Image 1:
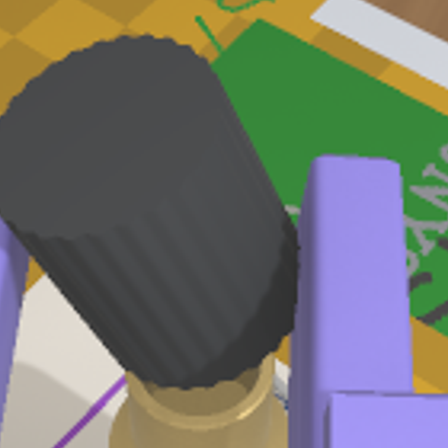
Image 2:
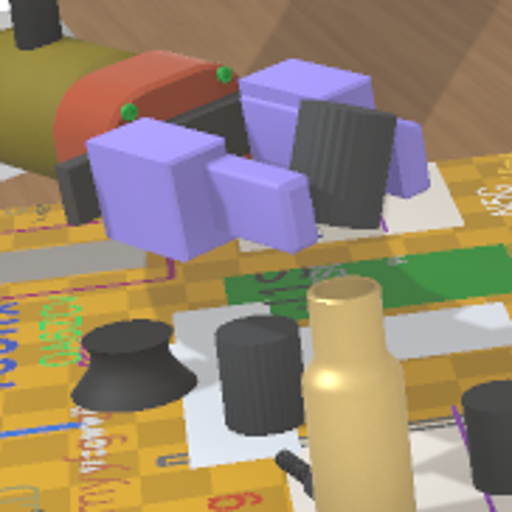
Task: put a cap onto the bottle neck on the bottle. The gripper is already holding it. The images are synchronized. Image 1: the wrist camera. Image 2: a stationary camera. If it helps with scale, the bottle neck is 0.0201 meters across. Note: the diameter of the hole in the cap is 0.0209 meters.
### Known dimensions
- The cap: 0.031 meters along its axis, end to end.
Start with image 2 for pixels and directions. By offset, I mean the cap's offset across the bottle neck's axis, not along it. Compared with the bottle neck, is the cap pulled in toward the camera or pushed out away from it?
Pushed out
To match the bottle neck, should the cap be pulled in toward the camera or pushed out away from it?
Pulled in
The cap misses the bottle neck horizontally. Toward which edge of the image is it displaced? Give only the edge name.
left
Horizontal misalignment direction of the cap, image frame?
left
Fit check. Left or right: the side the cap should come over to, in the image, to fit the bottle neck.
Right
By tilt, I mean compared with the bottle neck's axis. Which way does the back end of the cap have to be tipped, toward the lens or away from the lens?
Toward the lens
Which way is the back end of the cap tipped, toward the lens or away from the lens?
Away from the lens
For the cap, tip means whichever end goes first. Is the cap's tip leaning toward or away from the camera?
It's leaning toward the camera.
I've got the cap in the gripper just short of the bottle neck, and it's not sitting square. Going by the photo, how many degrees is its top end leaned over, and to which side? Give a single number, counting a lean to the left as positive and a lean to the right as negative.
-14.7°
